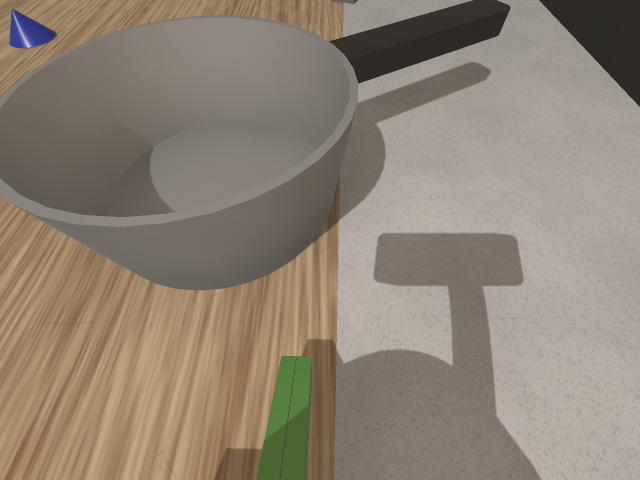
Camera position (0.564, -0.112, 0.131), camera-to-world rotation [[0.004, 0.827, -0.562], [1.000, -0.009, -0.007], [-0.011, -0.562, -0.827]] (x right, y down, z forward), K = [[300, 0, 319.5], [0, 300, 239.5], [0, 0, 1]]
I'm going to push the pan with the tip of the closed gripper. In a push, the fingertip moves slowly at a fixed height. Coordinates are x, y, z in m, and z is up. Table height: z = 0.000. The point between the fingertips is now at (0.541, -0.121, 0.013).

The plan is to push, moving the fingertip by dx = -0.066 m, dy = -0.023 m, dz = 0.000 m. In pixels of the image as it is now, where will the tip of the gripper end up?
(255, 225)

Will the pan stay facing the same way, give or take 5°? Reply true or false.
true
